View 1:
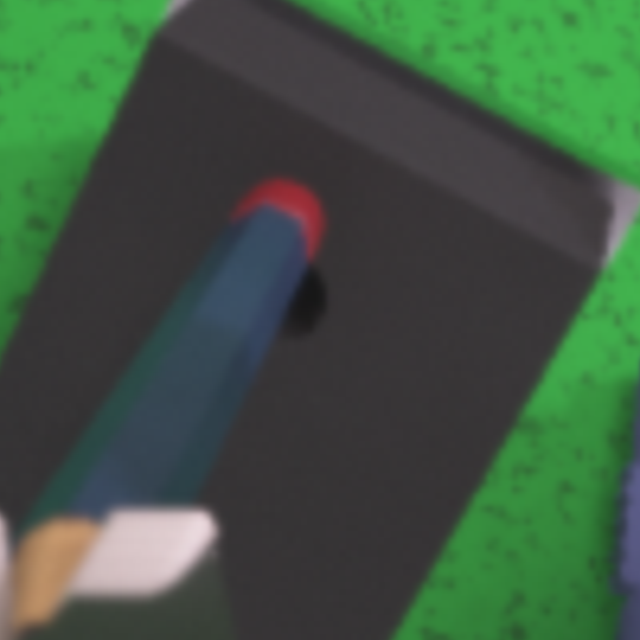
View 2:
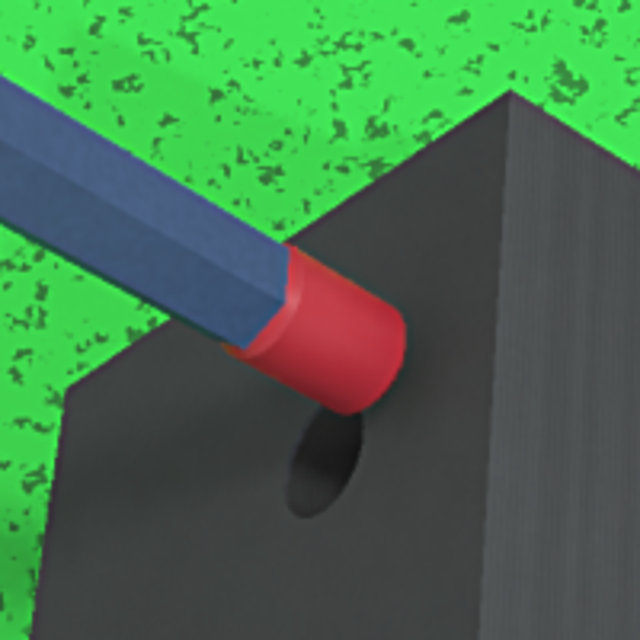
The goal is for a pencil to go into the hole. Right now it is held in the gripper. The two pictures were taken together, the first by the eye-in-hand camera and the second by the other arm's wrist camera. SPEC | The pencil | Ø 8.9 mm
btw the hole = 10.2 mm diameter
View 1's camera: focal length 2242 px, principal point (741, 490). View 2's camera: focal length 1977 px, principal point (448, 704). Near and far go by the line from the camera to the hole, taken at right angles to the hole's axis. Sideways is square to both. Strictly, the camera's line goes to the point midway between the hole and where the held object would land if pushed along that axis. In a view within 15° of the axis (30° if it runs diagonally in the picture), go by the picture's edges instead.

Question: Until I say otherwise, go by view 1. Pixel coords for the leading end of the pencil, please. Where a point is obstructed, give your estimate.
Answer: (281, 219)
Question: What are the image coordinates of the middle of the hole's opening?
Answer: (280, 296)
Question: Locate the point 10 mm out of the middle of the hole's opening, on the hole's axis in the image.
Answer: (263, 326)
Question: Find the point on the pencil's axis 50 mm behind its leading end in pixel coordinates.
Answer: (215, 335)
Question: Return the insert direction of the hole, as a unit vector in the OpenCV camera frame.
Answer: [0.00, -0.40, 0.92]
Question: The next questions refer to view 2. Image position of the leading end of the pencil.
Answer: (371, 364)
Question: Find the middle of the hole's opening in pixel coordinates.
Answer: (322, 456)
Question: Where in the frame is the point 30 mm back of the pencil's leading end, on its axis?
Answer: (47, 179)
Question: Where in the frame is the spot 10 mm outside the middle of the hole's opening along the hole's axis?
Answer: (218, 410)
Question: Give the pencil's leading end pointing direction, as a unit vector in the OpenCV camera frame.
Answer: [0.67, 0.28, 0.69]
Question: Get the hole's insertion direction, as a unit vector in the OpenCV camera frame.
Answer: [0.75, 0.28, 0.60]
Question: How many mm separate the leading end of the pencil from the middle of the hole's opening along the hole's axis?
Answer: 3 mm
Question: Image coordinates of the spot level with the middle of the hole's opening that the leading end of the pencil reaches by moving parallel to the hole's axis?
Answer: (398, 377)
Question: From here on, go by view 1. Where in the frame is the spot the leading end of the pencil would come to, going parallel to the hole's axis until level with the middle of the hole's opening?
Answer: (286, 212)
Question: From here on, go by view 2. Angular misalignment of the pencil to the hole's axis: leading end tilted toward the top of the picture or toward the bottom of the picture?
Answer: down
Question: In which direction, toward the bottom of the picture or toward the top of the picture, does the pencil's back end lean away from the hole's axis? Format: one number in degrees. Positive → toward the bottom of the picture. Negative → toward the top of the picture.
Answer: -3
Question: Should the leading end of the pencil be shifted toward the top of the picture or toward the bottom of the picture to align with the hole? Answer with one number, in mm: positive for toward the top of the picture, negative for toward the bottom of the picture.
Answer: -8
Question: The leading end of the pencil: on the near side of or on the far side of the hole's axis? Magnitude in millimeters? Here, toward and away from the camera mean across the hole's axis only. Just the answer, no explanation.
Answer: near side, 5 mm
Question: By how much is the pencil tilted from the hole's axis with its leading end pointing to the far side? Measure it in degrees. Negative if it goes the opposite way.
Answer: +6
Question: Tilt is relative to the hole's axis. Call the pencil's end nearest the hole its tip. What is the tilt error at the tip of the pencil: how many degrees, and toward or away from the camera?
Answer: 6° away from the camera
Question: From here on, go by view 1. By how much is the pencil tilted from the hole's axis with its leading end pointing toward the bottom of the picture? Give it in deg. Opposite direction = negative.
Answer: +5
